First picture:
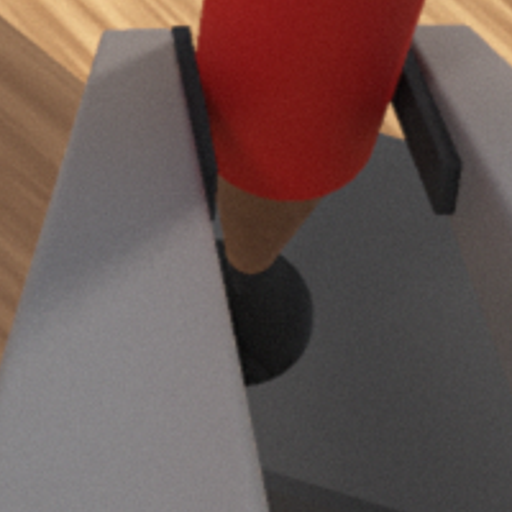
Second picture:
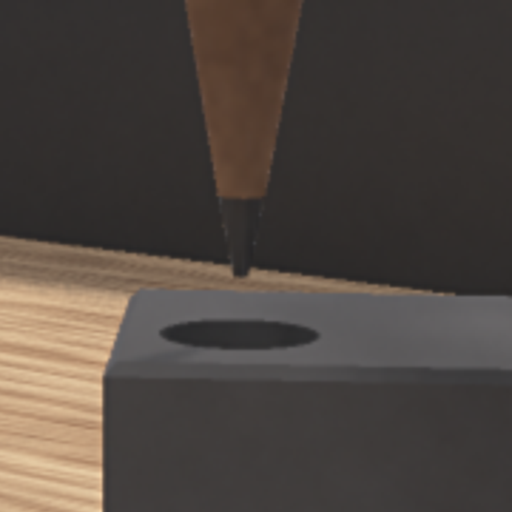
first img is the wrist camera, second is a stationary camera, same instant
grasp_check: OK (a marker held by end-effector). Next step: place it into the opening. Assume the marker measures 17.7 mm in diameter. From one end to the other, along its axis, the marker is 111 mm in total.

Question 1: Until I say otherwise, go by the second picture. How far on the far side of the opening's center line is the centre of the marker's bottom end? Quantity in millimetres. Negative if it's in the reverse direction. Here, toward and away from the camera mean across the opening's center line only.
0
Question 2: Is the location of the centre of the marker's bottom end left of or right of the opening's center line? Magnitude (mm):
0 mm
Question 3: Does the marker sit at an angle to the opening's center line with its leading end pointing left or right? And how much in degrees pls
0°
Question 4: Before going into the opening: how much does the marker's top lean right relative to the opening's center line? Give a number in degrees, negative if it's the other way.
0
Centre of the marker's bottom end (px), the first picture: (241, 287)
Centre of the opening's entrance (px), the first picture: (235, 310)
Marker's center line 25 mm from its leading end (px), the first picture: (267, 179)
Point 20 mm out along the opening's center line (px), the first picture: (254, 231)
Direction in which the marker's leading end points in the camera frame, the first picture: [-0.08, 0.58, 0.81]
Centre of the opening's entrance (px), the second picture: (239, 334)
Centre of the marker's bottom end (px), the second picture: (240, 276)
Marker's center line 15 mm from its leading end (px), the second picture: (242, 143)
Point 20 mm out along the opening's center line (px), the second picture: (241, 158)
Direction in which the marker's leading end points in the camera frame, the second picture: [-0.02, 0.95, 0.31]
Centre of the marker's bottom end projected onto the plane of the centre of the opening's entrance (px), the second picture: (240, 334)
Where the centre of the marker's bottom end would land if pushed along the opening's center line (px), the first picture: (235, 312)
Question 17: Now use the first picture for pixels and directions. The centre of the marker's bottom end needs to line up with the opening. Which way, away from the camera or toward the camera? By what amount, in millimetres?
0 mm
